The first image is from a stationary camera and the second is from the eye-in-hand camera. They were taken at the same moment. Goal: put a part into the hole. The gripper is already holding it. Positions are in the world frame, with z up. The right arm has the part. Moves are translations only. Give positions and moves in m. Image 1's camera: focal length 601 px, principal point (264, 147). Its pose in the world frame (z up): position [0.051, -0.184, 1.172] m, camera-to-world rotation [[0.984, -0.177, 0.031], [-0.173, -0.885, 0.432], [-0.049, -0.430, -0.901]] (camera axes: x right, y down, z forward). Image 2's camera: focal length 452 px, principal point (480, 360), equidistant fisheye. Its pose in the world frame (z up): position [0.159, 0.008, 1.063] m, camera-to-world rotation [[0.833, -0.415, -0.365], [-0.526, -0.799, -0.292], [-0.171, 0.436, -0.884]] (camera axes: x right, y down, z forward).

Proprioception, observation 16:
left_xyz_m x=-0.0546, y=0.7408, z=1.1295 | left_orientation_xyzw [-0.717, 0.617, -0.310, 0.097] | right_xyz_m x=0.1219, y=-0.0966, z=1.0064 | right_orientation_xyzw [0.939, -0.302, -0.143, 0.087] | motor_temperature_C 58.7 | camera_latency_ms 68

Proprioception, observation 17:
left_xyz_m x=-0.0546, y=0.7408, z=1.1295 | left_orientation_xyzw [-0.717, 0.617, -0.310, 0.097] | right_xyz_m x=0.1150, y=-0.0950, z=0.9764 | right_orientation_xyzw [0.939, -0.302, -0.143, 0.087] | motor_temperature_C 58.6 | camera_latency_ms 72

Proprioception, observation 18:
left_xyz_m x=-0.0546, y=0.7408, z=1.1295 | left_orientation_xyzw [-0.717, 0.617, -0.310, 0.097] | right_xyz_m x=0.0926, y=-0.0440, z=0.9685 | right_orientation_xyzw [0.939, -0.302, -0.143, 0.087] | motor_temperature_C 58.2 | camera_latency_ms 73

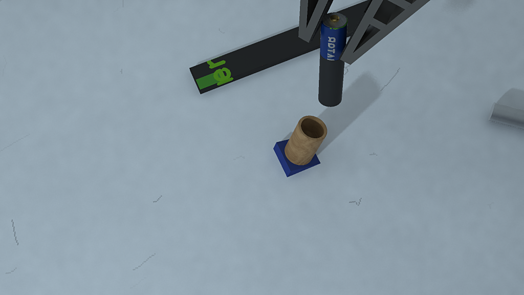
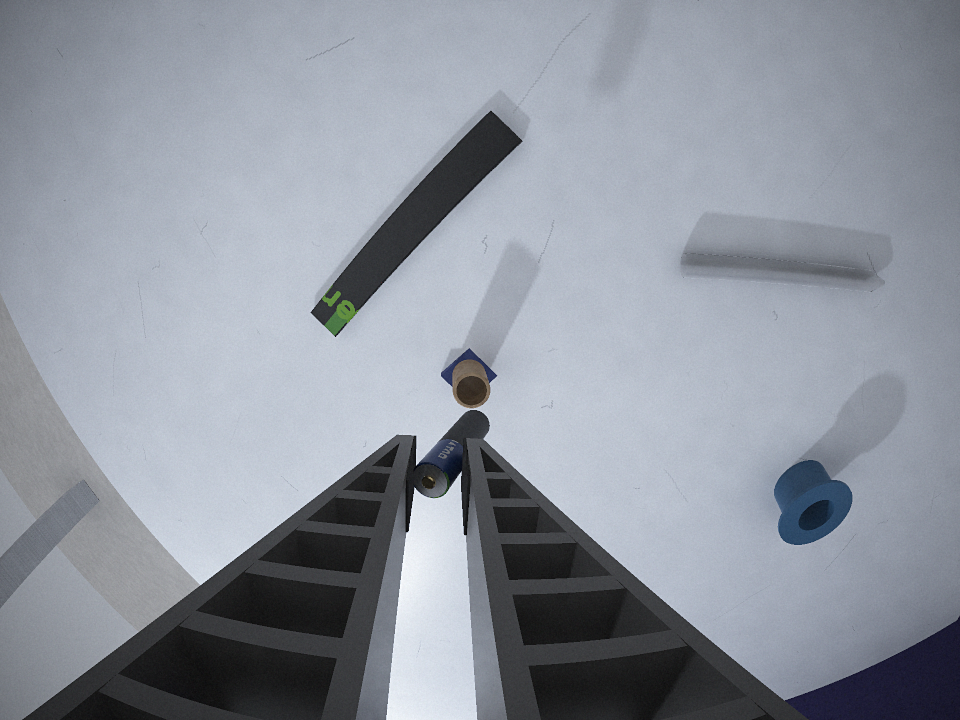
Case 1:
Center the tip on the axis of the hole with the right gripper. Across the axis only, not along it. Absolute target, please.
x=0.0945, y=-0.0410, z=0.9676
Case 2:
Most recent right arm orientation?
[0.939, -0.302, -0.143, 0.087]
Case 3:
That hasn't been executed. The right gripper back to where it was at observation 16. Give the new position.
x=0.1219, y=-0.0966, z=1.0064
